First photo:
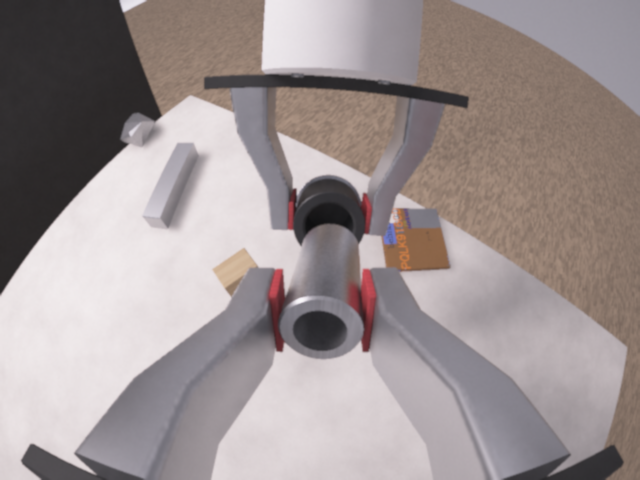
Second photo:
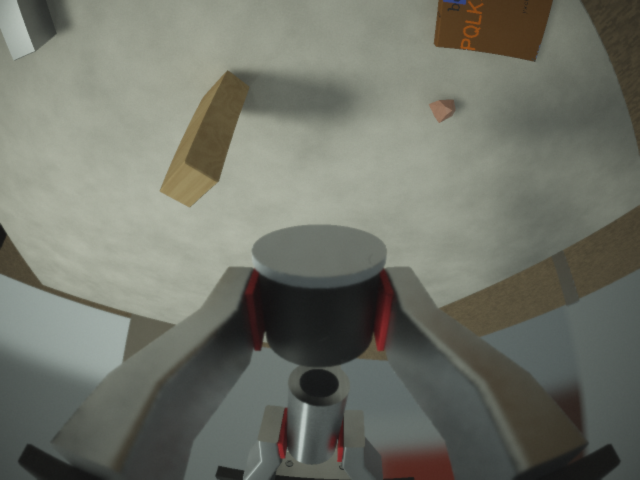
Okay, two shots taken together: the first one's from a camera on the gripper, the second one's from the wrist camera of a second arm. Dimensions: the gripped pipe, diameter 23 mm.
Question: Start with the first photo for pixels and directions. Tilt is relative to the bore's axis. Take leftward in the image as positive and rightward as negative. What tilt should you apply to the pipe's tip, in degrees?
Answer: 5°
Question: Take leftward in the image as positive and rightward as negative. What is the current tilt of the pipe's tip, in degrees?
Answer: -5°
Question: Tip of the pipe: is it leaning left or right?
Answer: Right.
